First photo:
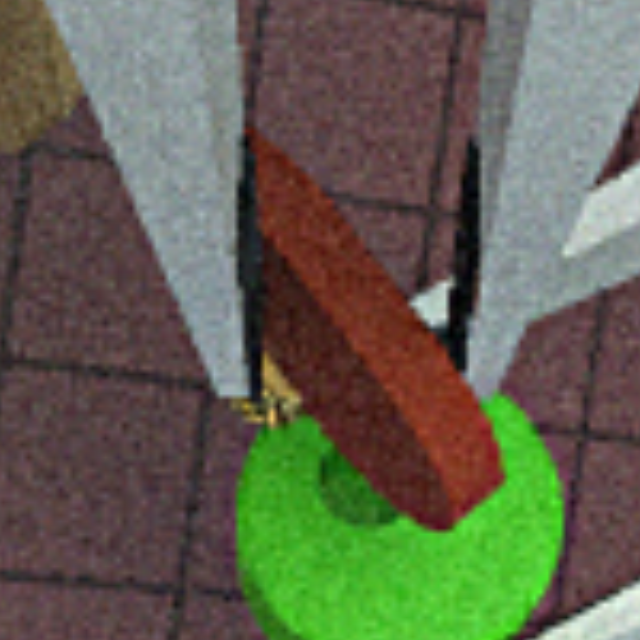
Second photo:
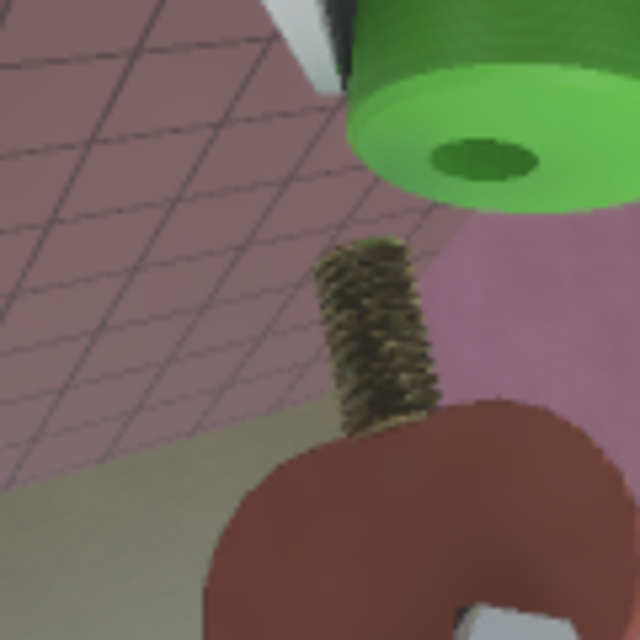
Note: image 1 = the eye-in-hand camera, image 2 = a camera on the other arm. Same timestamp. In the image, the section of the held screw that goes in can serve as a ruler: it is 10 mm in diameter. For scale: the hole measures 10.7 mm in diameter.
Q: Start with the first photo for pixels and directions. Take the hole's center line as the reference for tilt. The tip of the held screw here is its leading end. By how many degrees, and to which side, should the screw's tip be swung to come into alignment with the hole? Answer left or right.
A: 9.6 degrees, right

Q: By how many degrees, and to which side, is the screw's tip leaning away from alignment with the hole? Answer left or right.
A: 9.6 degrees, left

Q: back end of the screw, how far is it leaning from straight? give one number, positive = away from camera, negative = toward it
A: -11.6°

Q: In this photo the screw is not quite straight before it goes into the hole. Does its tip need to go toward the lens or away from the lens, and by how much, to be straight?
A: Toward the lens, 11.6°

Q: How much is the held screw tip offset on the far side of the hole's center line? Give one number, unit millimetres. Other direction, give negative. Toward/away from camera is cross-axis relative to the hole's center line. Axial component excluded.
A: 6.6

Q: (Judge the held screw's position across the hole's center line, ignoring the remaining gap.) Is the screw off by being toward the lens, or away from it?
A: Away from the lens, 6.6 mm.
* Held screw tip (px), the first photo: [273, 380]
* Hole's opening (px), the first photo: [366, 479]
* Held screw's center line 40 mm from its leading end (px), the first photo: [351, 311]
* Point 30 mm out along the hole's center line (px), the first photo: [388, 377]
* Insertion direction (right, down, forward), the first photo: [-0.09, 0.36, 0.93]
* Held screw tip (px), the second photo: [361, 257]
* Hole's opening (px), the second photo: [483, 160]
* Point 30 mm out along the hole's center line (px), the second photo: [470, 478]
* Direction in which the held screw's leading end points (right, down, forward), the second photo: [-0.24, -0.86, 0.45]
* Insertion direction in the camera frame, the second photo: [0.02, -0.89, 0.45]
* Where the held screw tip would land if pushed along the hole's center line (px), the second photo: [367, 178]
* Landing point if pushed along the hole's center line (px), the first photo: [271, 407]
